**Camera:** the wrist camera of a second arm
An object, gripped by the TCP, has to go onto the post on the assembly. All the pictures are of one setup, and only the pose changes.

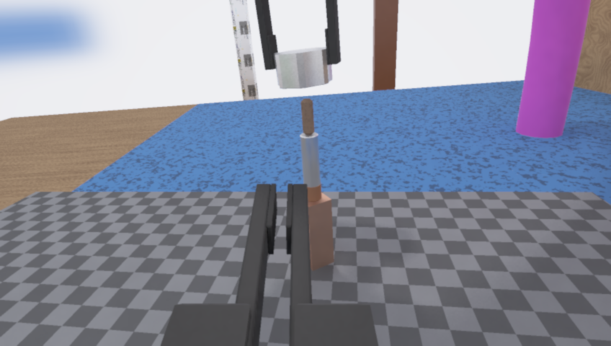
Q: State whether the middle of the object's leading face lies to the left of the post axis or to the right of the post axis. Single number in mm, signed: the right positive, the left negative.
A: 0
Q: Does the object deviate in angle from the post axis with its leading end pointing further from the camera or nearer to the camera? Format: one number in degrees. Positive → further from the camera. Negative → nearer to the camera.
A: 0
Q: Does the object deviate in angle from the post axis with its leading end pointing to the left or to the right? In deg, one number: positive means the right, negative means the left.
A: 2
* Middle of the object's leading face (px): [304, 83]
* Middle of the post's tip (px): [306, 98]

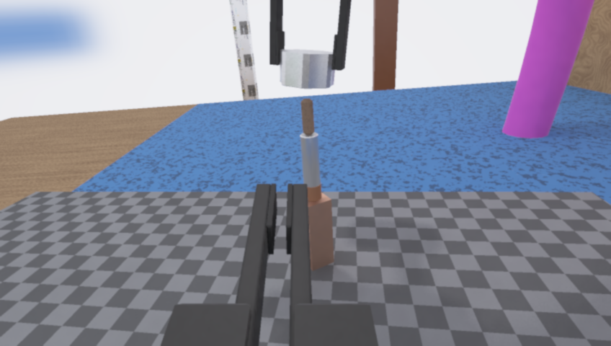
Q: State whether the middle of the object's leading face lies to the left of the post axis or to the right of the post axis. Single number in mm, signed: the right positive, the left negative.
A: 1
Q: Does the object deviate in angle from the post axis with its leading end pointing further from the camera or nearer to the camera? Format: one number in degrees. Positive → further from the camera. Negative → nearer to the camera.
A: 1
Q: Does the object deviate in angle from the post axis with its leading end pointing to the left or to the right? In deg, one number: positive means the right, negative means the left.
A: -7
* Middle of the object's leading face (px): [306, 84]
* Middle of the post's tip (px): [306, 98]

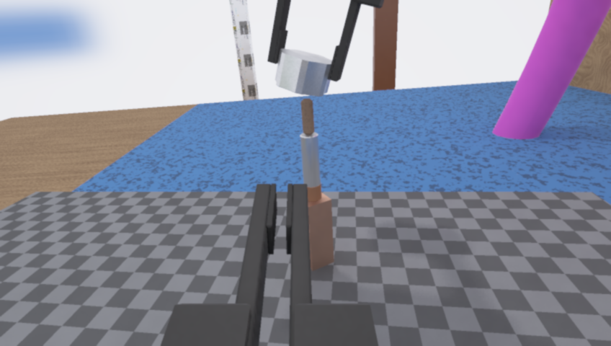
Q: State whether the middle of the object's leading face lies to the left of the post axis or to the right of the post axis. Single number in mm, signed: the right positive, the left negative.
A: -3
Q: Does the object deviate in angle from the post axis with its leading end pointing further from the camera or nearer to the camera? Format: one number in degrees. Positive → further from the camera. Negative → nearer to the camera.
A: 5
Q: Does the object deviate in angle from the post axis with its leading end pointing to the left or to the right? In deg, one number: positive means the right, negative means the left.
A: -17
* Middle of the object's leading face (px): [300, 87]
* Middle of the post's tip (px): [306, 98]

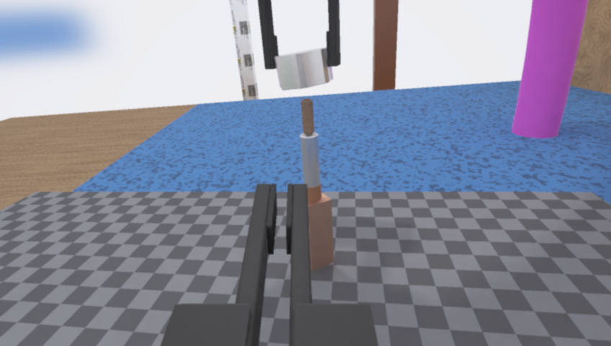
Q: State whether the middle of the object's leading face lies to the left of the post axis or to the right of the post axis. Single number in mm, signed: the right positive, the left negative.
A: 0
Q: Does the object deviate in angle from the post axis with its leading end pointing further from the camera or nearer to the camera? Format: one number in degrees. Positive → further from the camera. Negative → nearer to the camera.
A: -1
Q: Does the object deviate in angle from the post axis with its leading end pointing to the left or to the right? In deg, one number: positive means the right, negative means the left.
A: 6
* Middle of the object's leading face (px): [306, 84]
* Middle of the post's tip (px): [306, 98]

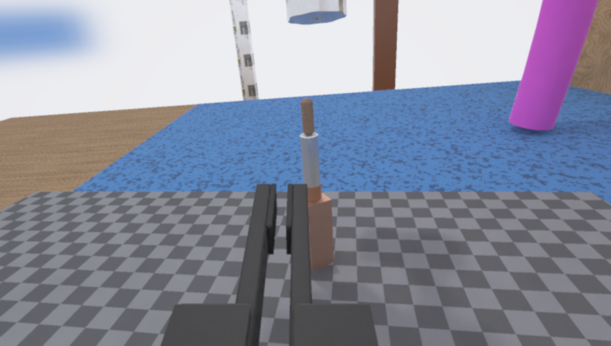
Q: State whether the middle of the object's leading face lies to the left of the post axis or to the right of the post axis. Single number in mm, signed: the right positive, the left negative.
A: 9
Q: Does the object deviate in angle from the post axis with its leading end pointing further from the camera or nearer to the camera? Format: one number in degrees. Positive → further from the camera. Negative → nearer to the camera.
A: -9
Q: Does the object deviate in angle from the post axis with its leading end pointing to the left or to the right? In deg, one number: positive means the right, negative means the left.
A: 1
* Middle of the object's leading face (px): [316, 18]
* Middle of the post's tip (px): [306, 98]

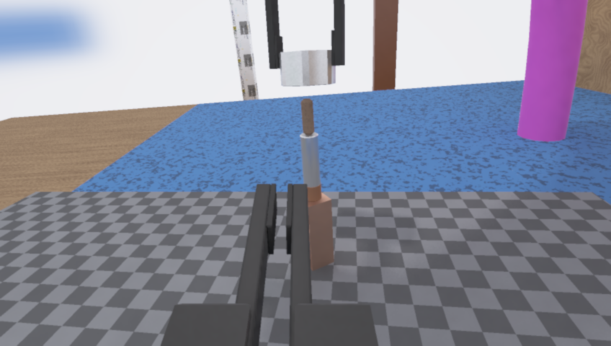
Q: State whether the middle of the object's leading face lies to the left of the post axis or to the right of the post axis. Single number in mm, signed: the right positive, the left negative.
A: 1
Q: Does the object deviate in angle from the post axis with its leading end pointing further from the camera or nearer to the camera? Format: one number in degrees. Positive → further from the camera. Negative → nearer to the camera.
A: -6
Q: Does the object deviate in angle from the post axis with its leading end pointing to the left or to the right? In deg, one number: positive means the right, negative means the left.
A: -2
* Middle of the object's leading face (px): [308, 84]
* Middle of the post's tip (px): [306, 98]

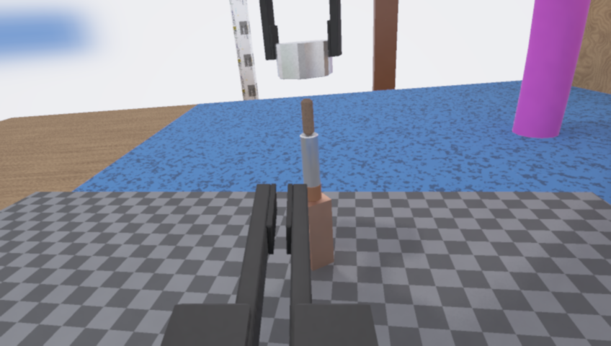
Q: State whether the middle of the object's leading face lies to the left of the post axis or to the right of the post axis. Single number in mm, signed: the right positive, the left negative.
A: 0
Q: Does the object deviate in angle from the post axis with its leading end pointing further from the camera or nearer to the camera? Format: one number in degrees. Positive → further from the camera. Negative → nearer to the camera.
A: 0
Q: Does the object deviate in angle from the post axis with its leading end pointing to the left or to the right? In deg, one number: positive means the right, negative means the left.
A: 0
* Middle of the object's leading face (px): [305, 75]
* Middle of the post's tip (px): [306, 98]
